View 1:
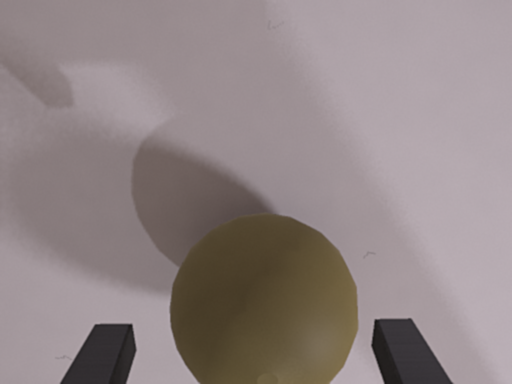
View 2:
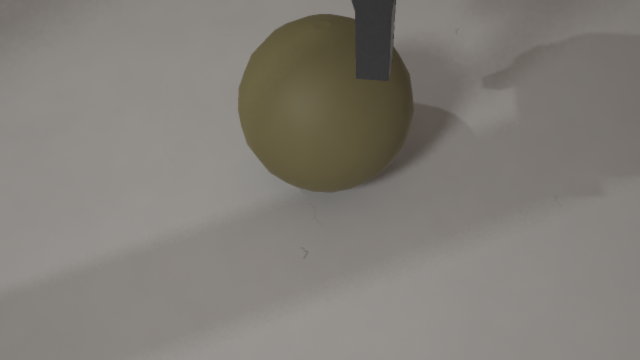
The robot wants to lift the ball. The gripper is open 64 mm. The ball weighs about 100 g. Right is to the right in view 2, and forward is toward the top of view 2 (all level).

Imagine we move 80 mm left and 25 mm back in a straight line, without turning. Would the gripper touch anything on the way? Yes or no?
No
